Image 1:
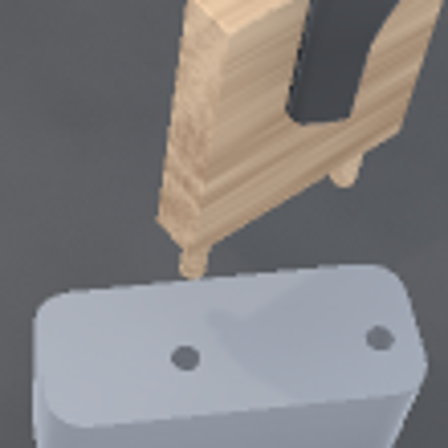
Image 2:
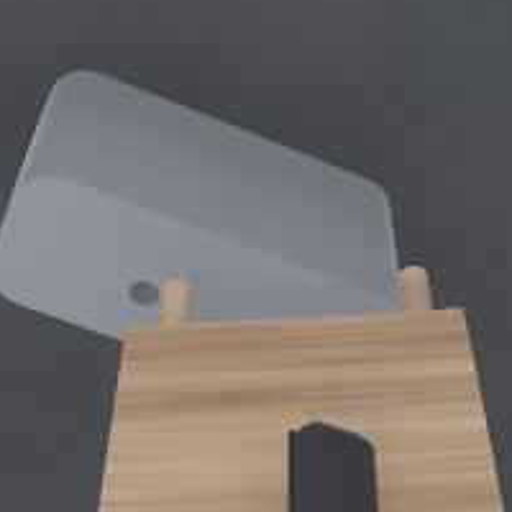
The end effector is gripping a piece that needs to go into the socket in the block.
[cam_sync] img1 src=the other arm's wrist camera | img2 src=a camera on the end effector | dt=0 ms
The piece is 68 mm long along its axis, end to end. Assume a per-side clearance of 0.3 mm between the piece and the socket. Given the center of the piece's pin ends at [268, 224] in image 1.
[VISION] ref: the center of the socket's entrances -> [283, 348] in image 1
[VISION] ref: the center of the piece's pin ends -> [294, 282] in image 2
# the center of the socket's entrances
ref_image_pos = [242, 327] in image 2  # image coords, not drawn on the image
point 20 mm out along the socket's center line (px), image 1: [301, 288]
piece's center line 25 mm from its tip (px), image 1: [290, 135]
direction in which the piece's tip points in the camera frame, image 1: [-0.02, 0.47, 0.88]
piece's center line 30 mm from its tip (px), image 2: [297, 419]
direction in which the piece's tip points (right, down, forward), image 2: [-0.02, -0.57, 0.82]
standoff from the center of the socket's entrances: 10.4 mm
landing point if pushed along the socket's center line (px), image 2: [294, 242]
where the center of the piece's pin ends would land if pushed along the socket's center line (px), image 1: [260, 256]

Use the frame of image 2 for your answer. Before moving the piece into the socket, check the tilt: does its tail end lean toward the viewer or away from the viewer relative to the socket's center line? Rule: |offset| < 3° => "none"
none

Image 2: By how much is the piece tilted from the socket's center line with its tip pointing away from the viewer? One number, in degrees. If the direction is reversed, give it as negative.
1

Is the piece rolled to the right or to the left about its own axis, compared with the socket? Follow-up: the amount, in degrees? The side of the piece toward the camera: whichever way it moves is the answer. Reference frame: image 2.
left, 29°

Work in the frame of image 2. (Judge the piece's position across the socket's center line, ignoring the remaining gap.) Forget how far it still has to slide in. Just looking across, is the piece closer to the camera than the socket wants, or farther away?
closer

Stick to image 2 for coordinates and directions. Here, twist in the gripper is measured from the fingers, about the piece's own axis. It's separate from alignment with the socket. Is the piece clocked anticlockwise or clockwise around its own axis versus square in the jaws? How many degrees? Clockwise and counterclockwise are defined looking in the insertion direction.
anticlockwise, 29°

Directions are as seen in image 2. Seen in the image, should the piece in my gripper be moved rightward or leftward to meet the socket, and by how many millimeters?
Leftward, 8.8 mm

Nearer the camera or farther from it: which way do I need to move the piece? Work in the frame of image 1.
Nearer the camera.

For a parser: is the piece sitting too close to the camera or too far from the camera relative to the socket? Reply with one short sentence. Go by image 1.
It is too far from the camera.
